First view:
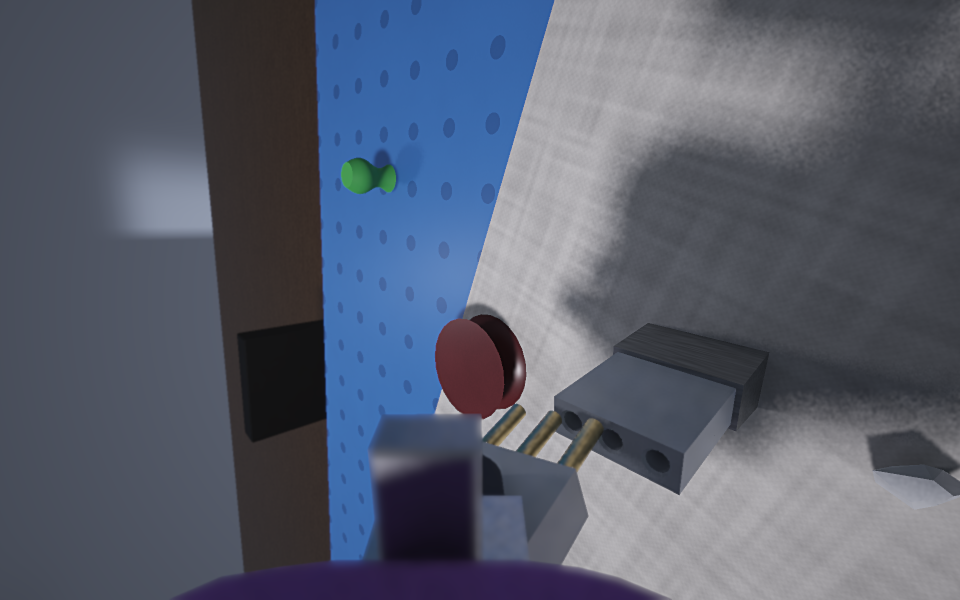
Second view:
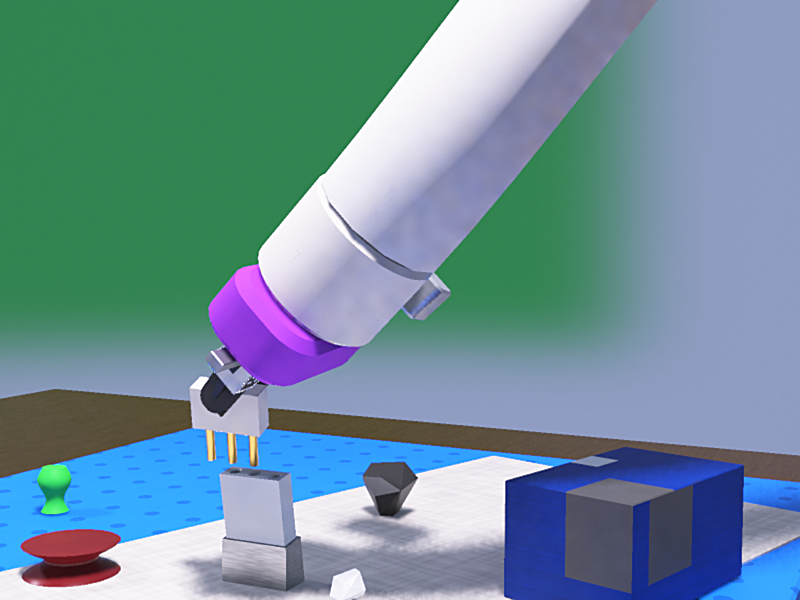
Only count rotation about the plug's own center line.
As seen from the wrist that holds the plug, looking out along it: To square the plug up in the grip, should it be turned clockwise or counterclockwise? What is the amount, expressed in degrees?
Clockwise, 11.4°

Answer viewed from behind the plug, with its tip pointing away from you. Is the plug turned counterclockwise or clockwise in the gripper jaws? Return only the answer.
Counterclockwise

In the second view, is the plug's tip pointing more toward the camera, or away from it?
Away

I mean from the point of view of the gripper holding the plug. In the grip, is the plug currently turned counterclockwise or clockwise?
Counterclockwise
